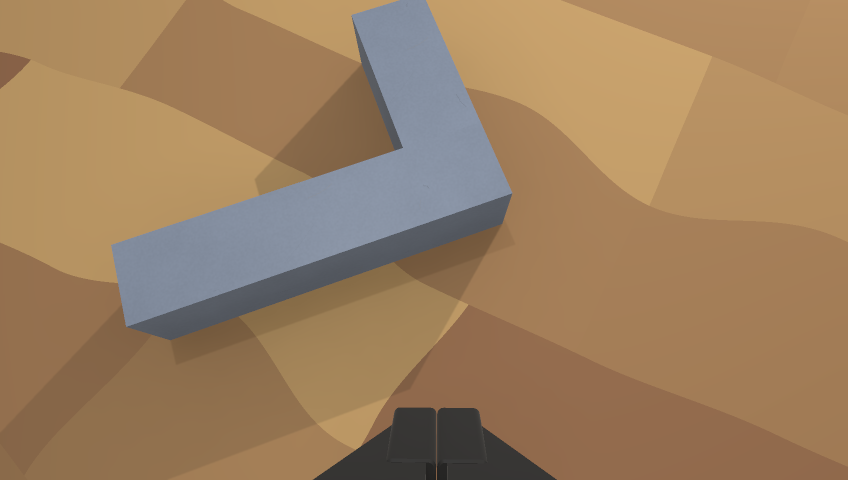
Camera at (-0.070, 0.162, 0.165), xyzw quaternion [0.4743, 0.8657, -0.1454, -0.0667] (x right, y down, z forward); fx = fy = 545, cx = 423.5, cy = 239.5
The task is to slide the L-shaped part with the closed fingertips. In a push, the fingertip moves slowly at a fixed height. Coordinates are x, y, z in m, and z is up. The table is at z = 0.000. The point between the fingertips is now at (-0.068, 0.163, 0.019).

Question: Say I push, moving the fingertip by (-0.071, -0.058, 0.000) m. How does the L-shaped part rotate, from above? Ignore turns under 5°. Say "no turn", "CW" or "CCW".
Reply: CCW

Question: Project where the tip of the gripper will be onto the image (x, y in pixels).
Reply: (402, 114)

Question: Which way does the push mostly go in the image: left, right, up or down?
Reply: up
